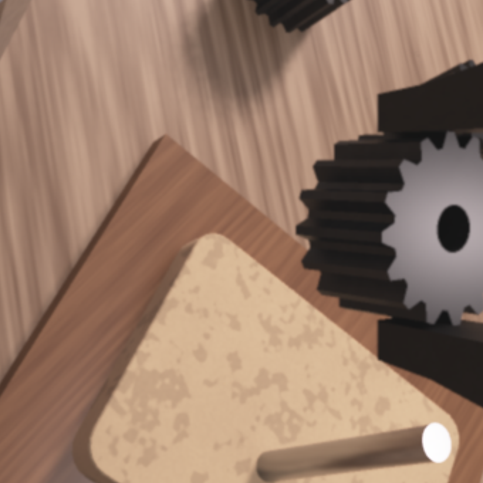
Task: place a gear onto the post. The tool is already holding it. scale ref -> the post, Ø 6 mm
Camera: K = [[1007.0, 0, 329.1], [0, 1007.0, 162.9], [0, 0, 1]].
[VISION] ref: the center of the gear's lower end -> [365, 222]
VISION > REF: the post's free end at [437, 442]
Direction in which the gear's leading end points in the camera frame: [-0.64, 0.00, 0.77]
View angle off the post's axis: 44 deg
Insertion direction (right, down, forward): [-0.61, 0.30, 0.73]
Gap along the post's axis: 15 mm
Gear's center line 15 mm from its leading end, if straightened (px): [435, 194]
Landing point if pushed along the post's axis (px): [305, 247]

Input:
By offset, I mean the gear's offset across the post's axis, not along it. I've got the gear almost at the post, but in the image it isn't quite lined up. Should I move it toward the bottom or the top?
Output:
bottom

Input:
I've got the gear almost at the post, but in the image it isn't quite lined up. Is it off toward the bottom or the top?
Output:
top

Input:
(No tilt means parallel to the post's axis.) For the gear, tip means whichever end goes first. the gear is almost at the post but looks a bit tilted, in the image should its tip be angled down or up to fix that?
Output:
its tip should be angled down.

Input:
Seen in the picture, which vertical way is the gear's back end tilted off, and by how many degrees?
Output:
Down, 17°

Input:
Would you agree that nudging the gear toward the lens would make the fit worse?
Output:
Yes

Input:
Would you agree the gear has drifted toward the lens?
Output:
Yes

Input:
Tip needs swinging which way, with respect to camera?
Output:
Toward the camera.

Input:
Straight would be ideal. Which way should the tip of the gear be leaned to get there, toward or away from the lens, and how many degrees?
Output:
Toward the lens, 2°
